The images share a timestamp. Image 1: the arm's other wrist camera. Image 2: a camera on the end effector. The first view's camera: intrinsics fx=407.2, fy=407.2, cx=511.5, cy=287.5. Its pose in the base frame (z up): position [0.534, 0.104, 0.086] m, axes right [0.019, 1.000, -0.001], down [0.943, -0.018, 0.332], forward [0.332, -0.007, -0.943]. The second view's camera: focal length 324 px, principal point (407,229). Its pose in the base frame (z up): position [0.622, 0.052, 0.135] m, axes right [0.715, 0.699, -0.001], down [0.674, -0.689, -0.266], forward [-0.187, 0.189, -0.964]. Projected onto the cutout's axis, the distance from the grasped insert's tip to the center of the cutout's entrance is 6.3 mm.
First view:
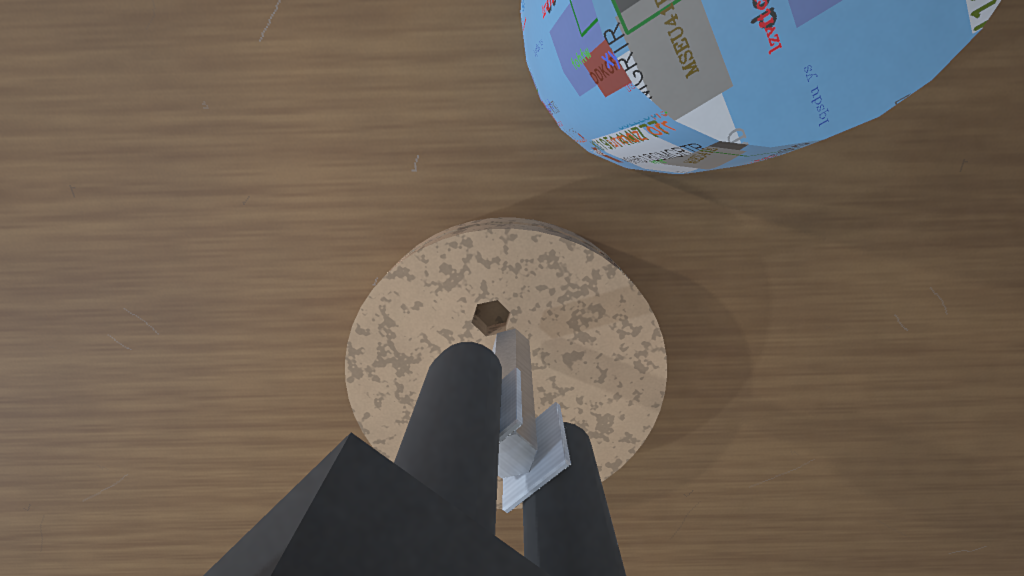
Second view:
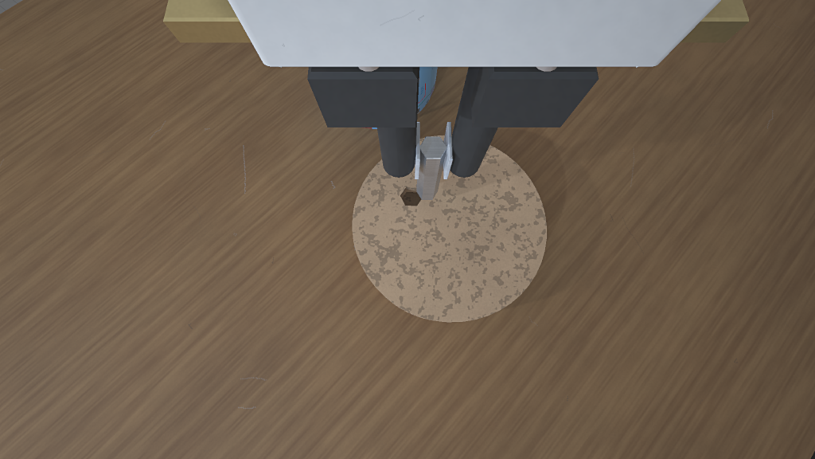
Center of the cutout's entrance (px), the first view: (491,318)
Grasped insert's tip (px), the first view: (510,344)
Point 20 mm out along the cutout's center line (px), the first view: (487,351)
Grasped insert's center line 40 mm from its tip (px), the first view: (509,444)
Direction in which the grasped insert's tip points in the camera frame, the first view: [0.01, -0.33, 0.94]
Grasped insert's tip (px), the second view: (427,191)
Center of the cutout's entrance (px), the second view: (411,196)
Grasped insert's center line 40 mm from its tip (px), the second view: (432,151)
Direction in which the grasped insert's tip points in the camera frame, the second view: [0.01, 0.26, 0.96]
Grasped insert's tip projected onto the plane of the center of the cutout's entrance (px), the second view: (426,195)
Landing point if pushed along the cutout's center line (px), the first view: (510,334)
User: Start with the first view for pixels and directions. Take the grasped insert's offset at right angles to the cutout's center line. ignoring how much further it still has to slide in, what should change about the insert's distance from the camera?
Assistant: make it closer
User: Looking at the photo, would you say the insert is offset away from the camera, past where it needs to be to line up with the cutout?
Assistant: Yes
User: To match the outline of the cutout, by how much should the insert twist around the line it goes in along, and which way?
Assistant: Clockwise, 3.0°.
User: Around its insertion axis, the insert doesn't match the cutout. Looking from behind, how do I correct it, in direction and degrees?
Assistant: Clockwise by 3.0°
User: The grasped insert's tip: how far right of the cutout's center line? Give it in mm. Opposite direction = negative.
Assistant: 5.9
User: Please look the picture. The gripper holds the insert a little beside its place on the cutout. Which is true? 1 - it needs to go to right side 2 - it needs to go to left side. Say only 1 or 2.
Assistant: 2
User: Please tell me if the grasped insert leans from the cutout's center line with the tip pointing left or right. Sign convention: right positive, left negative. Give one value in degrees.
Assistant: 0.3
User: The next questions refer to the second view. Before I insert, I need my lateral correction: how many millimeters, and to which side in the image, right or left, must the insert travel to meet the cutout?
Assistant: 7.6 mm, left
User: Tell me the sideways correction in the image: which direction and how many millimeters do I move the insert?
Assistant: Left, 7.6 mm
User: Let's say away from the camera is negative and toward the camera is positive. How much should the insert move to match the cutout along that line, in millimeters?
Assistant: +0.9 mm
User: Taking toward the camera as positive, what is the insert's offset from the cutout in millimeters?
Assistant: -0.9 mm
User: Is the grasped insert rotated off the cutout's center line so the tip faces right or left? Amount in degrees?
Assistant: Right, 0.2 deg
